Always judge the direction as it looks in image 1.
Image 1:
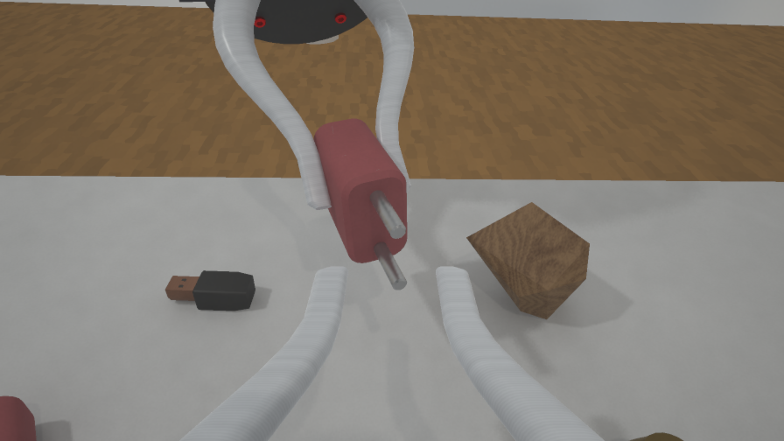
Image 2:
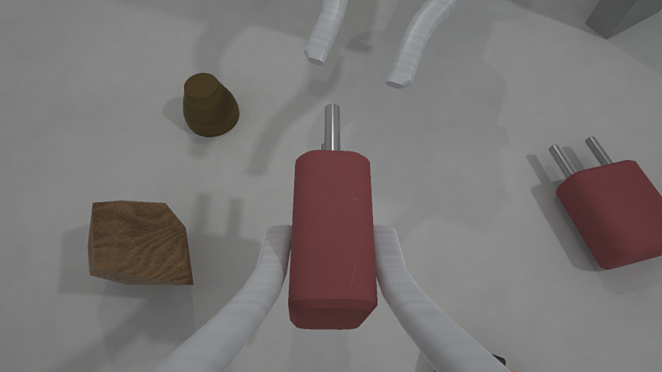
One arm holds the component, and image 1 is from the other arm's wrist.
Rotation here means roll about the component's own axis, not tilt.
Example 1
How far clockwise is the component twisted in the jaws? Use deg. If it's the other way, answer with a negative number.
-4
